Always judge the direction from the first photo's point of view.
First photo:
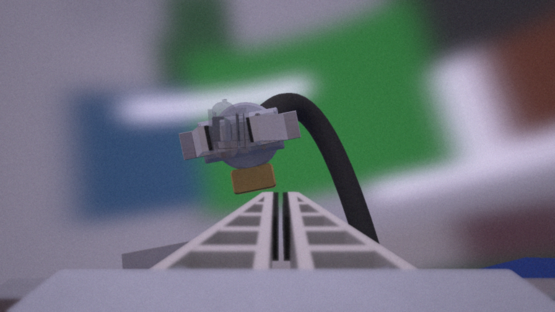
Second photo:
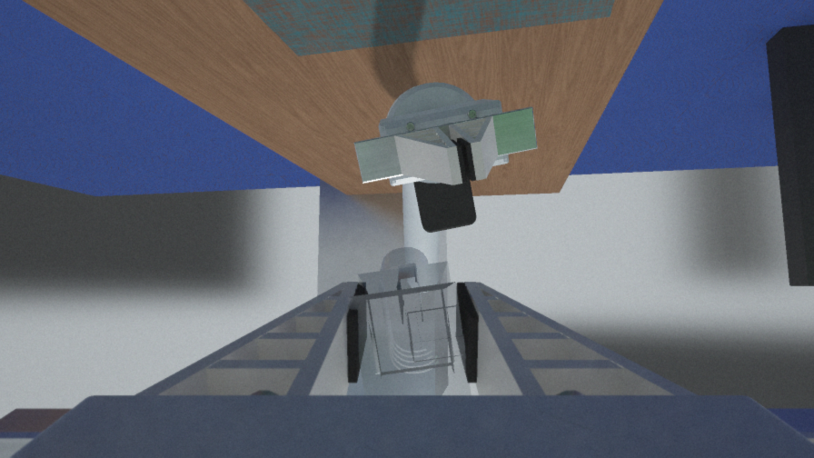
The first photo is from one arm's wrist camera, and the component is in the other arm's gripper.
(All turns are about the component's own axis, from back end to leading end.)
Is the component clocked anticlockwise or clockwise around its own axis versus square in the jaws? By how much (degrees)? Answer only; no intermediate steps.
clockwise, 8.4°
